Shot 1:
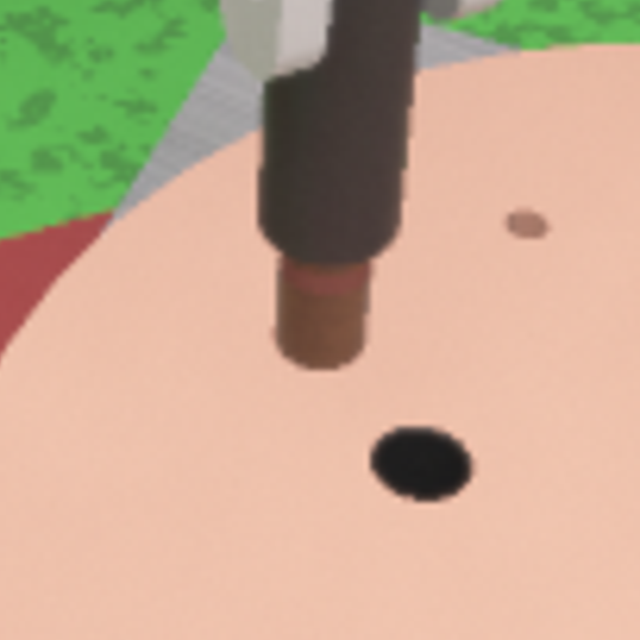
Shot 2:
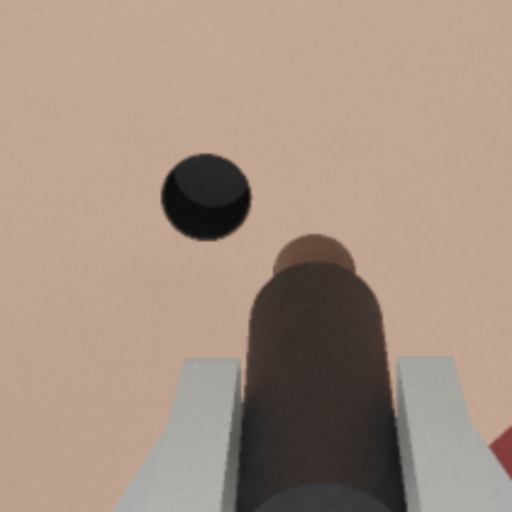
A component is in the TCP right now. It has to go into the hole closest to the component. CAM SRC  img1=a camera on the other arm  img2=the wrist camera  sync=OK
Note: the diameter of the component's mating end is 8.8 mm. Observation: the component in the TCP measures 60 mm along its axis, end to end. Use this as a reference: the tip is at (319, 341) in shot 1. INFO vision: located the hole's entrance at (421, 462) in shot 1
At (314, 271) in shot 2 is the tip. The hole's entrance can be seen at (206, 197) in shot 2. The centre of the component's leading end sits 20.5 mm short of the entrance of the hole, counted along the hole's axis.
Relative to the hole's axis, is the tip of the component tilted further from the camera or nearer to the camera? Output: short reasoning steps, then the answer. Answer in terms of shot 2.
Tip at (314, 271)
50 mm back along its center line: (320, 497)
If it were straight, that would be at (316, 464)
The difference has a component of 32.8 px further from the camera
At about 12.06 px/mm, that's 32.8 / 12.06 = 2.7 mm
Its back end leans asin(2.7 / 50) = 3° that way, so its tip points nearer to the camera
=> Nearer

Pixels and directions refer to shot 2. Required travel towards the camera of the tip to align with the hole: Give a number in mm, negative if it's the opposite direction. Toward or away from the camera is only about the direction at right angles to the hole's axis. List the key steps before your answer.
Shot 2: tip at (314, 271), hole at (206, 197)
Shot 1: tip at (319, 341), hole at (421, 462)
Let g be the gap along the axis, d the offset away from shot 2's camera, and s the offset to the right in shot 2
s ≈ 12.9 mm
In shot 2 it looks 5.0 mm out along the axis: 0.26 g + 0.96 d - 0.12 s = 5.0
In shot 1 it looks 9.7 mm out along the axis: 0.69 g + 0.61 d - 0.4 s = 9.7
Solving: g = 20.4 mm, d = 1.3 mm
=> 1.3
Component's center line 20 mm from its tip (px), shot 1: (331, 173)
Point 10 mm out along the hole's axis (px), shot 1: (433, 395)
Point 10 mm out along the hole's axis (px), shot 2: (200, 220)
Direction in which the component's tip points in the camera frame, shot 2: [0.00, -0.29, 0.96]
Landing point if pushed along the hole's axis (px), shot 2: (314, 220)
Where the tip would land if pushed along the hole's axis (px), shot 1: (302, 485)
